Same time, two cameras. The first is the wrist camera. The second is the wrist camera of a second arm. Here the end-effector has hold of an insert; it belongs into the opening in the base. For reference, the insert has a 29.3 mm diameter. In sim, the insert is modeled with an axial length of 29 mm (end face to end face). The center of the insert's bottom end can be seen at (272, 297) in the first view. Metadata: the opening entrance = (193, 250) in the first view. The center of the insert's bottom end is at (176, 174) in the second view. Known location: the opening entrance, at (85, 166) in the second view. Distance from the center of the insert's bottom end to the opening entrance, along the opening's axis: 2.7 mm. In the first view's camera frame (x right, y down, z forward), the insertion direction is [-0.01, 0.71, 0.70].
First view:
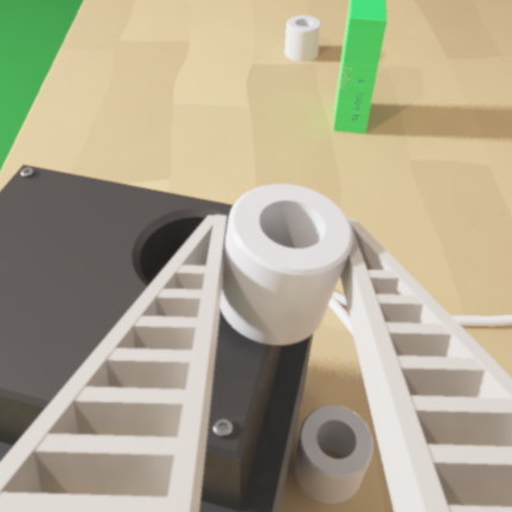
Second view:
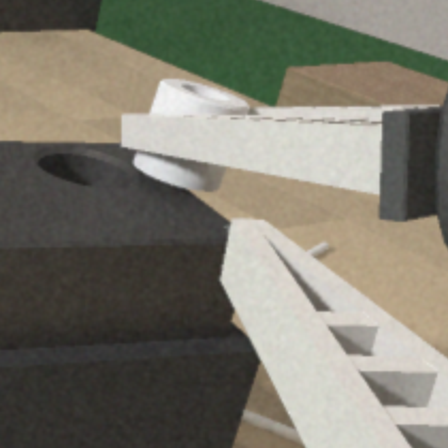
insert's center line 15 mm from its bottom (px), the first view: (281, 261)
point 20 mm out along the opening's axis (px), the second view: (98, 110)
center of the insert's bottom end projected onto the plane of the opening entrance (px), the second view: (174, 181)
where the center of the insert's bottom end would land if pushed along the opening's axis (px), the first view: (272, 303)

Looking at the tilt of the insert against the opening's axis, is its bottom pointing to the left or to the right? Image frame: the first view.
left

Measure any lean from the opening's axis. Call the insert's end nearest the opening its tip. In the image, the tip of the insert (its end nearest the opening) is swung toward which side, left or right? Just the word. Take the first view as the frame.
left

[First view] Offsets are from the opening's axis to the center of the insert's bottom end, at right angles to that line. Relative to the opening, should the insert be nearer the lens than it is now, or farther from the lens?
Farther

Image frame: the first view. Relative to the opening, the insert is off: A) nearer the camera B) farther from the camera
A

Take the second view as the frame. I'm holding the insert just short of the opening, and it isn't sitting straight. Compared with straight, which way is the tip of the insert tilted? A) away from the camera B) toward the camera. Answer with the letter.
B
